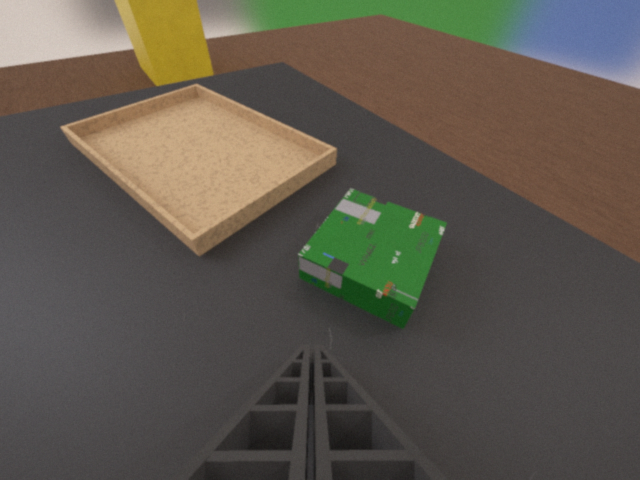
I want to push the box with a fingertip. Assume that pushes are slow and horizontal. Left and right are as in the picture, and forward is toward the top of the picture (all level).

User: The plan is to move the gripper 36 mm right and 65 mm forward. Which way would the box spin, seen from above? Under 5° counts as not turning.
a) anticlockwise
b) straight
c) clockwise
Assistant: b

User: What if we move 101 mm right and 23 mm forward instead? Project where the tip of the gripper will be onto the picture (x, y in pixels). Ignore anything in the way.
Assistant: [499, 320]

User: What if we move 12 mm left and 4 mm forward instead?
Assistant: [287, 353]
